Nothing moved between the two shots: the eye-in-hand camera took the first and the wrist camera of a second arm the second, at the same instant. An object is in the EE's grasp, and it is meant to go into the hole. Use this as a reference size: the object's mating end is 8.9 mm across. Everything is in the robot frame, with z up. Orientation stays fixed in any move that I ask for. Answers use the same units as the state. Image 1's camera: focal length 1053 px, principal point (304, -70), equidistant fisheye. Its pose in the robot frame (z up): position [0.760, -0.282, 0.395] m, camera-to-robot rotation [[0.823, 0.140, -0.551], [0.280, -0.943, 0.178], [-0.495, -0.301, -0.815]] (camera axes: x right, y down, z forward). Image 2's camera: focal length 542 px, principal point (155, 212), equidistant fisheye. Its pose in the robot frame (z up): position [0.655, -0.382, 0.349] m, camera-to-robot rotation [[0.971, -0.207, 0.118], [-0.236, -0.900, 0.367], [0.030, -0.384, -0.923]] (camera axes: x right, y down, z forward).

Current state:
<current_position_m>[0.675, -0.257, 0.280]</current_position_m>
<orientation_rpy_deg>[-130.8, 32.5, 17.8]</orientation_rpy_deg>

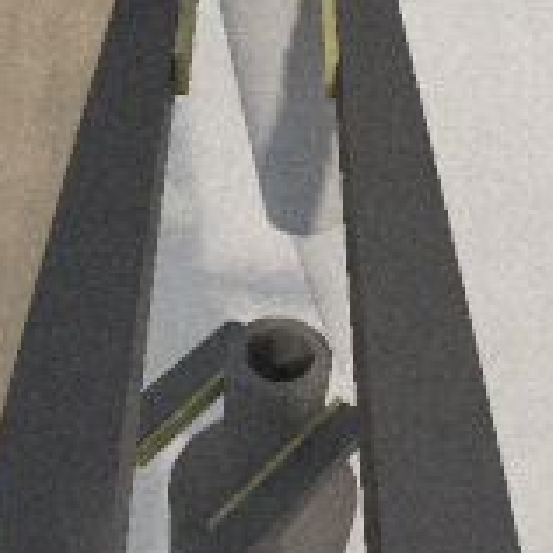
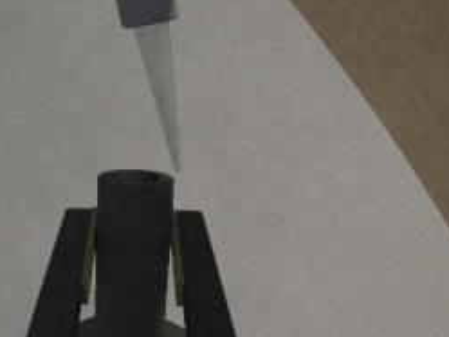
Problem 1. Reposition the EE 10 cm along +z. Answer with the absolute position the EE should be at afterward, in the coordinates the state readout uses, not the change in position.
[0.675, -0.257, 0.380]
